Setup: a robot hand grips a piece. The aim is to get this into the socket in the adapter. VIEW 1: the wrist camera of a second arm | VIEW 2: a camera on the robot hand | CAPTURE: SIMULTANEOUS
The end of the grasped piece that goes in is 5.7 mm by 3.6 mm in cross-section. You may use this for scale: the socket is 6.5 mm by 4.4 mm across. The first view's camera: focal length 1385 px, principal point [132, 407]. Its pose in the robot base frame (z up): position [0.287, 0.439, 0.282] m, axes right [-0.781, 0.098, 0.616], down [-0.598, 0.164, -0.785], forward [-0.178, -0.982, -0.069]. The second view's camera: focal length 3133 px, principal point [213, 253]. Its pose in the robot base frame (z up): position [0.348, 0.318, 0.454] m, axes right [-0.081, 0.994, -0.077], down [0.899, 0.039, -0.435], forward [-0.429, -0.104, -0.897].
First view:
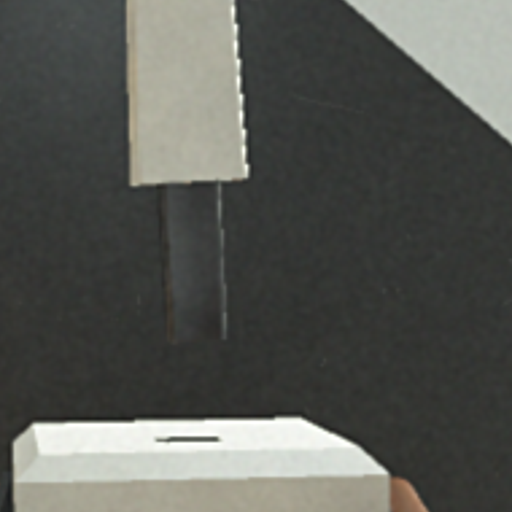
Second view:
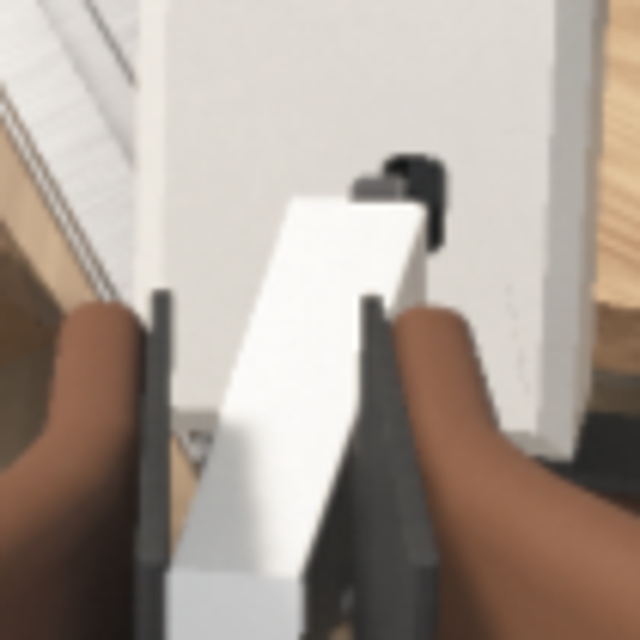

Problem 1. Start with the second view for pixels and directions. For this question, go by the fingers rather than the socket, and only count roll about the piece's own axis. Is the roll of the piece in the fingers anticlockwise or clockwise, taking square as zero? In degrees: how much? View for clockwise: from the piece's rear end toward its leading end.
anticlockwise, 0.3°
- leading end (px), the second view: [380, 220]
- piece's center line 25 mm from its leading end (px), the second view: [339, 340]

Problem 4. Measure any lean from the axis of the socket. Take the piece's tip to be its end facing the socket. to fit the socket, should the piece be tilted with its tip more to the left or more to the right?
right

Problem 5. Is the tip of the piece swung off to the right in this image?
No.
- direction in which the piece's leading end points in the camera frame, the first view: [0.06, 0.99, 0.14]
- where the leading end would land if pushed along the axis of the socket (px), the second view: [399, 189]
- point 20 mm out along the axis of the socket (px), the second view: [371, 273]

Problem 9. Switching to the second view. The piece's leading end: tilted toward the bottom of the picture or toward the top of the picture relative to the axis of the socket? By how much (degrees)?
up, 3.1°

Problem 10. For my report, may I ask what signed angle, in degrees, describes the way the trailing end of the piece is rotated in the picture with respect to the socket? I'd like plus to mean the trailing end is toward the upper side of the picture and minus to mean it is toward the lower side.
-3.1°
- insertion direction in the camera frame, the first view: [0.01, 1.00, 0.10]
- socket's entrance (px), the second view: [412, 204]
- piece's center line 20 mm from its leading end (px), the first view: [185, 129]
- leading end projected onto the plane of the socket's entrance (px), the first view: [196, 438]

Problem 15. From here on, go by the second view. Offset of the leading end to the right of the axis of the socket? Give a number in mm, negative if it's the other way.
-0.9

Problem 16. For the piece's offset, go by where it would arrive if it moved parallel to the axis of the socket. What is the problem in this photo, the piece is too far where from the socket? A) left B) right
A

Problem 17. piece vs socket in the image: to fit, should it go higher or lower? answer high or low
low

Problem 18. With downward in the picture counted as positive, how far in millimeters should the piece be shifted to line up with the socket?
+0.9 mm
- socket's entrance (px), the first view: [188, 439]
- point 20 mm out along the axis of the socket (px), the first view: [186, 230]
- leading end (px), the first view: [195, 339]

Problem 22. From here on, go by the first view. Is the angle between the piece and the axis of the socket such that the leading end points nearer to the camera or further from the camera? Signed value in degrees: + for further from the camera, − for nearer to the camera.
+2.8

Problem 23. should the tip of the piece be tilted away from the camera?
no
